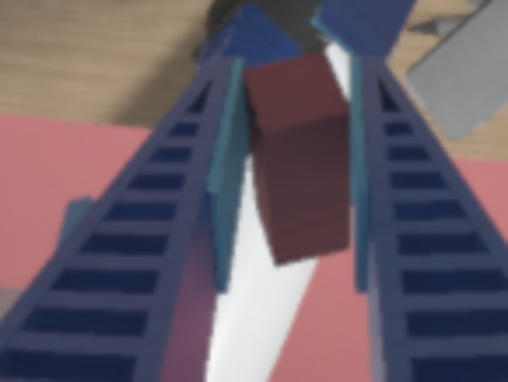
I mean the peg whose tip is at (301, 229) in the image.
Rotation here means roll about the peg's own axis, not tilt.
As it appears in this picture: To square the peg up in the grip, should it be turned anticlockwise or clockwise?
Clockwise

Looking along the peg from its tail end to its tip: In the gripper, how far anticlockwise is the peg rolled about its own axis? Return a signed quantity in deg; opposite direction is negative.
17
